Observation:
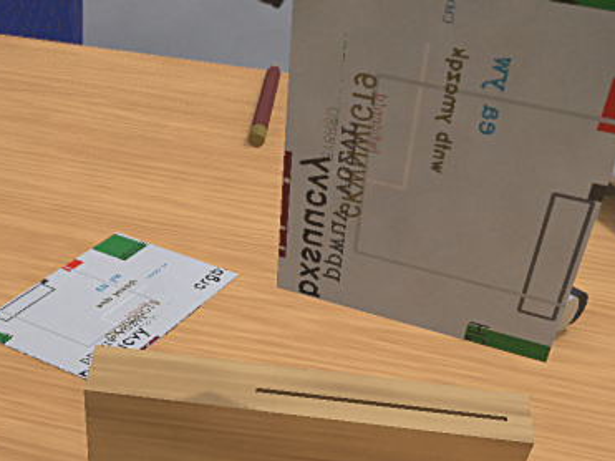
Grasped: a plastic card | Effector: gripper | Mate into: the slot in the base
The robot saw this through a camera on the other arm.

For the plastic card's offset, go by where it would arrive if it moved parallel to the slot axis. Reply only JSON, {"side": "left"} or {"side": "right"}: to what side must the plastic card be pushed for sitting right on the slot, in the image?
{"side": "left"}
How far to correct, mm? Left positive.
1 mm
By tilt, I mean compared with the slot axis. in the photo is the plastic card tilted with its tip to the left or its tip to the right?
right
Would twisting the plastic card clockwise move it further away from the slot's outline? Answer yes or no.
Yes
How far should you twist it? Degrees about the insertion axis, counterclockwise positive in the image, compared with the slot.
+17
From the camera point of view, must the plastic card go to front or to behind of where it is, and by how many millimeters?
To behind, 2 mm
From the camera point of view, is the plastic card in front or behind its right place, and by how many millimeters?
In front, 2 mm
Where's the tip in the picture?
(405, 322)
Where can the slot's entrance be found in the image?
(379, 404)
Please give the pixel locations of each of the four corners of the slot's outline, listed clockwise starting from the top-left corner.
(260, 388), (501, 416), (502, 420), (260, 392)
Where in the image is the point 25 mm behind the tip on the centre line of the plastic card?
(424, 222)
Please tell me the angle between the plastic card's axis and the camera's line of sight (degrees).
46
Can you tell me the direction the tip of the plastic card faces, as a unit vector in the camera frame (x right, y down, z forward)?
[0.06, 0.66, 0.75]
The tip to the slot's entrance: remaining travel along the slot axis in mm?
27 mm
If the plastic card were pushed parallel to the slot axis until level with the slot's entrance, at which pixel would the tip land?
(381, 412)
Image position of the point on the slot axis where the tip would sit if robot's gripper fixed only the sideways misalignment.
(403, 314)
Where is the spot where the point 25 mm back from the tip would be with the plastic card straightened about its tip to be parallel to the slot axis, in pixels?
(432, 222)
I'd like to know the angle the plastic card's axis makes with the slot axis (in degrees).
3
